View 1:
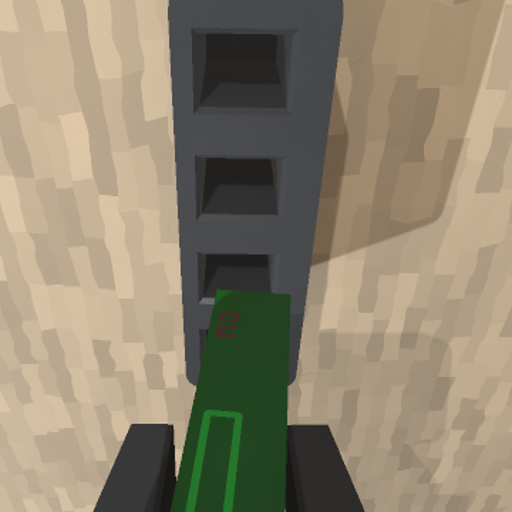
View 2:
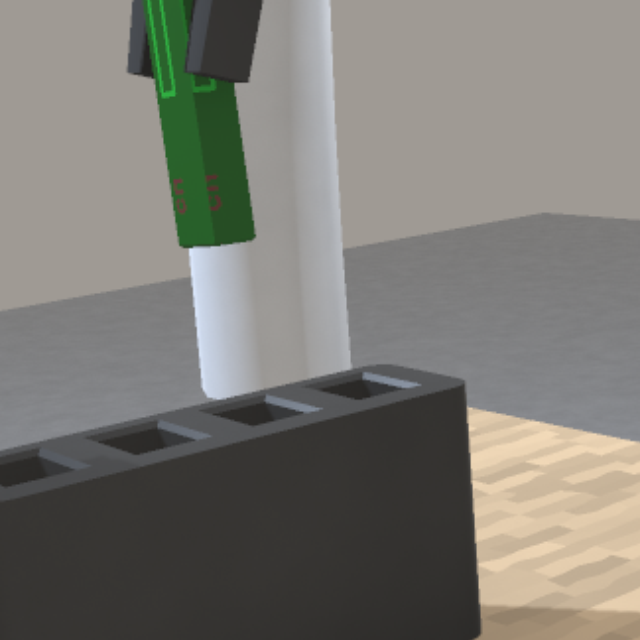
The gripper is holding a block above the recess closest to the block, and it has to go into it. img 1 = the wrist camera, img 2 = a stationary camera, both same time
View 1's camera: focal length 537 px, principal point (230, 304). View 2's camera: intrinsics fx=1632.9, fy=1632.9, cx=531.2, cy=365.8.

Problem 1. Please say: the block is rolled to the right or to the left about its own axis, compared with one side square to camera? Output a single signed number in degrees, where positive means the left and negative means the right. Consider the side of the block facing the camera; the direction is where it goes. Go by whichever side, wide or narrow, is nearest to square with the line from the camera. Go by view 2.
-31.2

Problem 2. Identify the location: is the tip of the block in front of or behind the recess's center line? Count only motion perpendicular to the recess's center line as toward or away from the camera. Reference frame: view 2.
in front

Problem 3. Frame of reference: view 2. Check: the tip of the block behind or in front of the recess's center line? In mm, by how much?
7.0 mm in front

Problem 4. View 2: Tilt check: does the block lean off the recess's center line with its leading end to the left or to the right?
right

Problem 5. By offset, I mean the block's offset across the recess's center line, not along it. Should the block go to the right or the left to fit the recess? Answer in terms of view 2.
It should go to the right.

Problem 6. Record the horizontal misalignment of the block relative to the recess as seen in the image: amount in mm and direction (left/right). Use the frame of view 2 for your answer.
6.5 mm left

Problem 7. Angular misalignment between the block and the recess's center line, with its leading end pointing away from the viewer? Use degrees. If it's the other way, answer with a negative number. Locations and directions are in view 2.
-5.1

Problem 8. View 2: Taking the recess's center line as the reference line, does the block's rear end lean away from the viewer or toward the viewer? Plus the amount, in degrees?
5.1 degrees away
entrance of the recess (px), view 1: (240, 189)
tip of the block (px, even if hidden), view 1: (253, 309)
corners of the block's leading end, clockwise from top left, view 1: (220, 290), (287, 294), (284, 328), (220, 323)
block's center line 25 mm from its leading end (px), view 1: (244, 386)
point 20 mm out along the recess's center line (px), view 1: (241, 224)
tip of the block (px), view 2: (217, 244)
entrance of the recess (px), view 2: (259, 409)
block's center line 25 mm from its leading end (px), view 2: (202, 142)
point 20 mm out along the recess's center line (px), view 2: (252, 333)
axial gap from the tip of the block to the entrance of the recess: 44.4 mm
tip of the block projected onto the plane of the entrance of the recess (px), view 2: (234, 418)
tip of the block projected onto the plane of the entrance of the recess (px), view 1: (248, 217)
